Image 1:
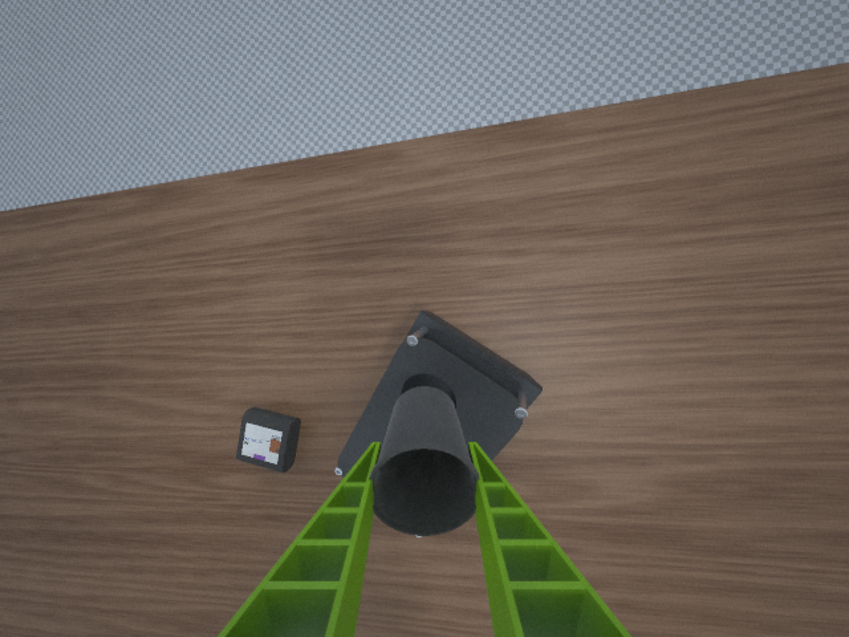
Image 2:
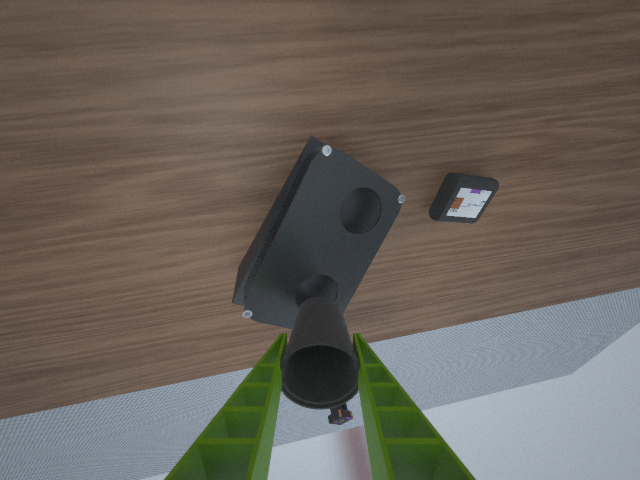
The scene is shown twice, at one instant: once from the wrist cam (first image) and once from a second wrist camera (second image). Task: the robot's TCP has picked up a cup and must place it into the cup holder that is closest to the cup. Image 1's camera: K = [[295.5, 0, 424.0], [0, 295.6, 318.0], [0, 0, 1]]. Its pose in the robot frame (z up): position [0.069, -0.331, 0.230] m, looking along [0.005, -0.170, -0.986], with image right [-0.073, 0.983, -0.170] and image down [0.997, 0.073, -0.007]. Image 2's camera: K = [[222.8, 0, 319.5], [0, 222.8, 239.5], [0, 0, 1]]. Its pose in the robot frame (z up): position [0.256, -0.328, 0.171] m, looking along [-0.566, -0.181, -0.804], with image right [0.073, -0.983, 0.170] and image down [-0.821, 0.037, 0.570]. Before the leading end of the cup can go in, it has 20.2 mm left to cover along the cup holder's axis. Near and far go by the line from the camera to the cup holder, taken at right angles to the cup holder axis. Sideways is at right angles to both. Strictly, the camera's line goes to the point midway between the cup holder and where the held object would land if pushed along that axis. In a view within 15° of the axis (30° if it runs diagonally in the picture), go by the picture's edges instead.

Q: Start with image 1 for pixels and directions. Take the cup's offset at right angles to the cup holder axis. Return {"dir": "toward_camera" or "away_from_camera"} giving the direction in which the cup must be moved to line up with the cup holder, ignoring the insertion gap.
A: {"dir": "away_from_camera"}
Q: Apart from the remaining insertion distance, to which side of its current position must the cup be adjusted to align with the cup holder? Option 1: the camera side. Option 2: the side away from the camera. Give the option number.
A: 2
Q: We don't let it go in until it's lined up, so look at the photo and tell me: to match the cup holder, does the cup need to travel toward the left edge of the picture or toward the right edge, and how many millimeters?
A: Toward the left edge, 2.3 mm
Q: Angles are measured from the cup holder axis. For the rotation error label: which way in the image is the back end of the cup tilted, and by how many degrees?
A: Right, 18°
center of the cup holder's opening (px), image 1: [427, 400]
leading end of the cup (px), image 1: [424, 414]
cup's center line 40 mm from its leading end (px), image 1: [424, 474]
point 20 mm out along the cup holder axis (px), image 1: [416, 419]
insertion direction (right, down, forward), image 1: [0.33, -0.26, 0.91]
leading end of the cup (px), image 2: [320, 316]
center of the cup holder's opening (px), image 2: [317, 294]
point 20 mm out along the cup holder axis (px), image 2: [326, 309]
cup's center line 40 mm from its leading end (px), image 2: [320, 363]
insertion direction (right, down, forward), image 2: [-0.33, -0.31, 0.89]
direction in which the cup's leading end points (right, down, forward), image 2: [0.00, -0.30, 0.95]
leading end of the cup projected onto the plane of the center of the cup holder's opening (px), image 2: [311, 301]
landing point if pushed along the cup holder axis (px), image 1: [435, 395]
